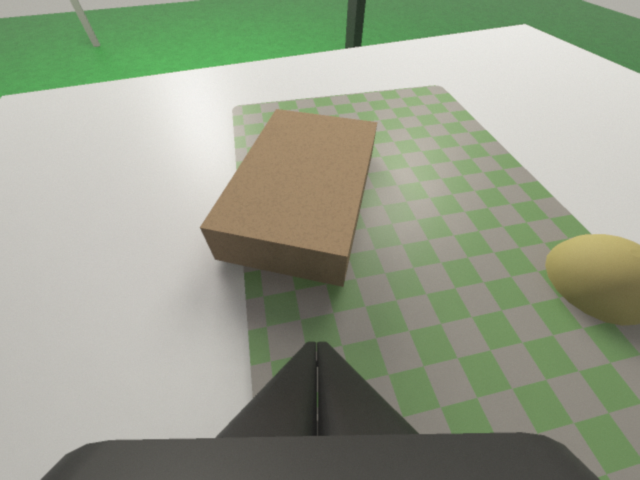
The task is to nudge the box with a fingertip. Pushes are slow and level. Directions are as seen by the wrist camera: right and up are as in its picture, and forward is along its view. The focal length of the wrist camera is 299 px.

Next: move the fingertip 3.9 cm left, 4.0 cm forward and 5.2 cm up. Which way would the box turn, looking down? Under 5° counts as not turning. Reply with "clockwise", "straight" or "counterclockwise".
clockwise
